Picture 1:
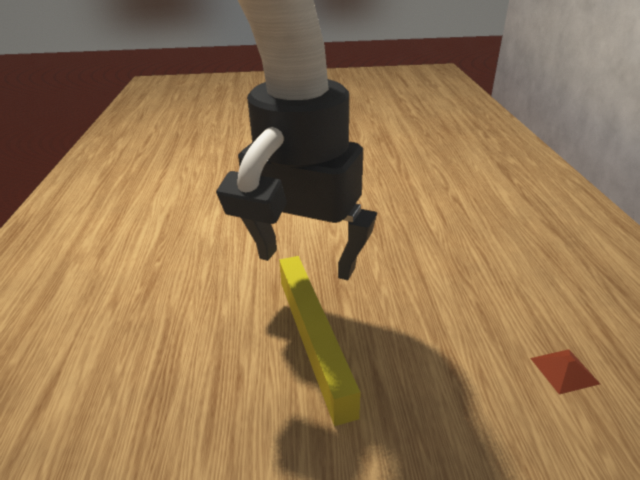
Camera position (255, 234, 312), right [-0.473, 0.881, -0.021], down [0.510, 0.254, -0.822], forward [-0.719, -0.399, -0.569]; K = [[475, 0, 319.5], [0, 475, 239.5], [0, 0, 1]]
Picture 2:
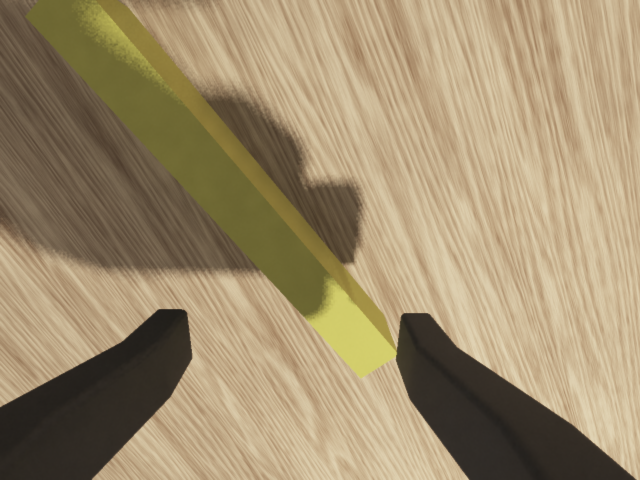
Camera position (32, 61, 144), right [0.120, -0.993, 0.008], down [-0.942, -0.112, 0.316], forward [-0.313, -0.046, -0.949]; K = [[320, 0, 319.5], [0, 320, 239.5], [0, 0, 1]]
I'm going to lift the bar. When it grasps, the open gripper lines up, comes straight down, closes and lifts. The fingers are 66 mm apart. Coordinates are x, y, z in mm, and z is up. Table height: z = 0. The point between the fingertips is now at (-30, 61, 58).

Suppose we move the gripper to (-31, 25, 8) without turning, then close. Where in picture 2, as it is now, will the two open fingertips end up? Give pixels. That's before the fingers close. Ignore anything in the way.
(308, 281) and (448, 284)

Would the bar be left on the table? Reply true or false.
true

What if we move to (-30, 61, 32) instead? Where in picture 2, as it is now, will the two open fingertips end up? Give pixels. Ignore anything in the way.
(214, 296) and (382, 299)
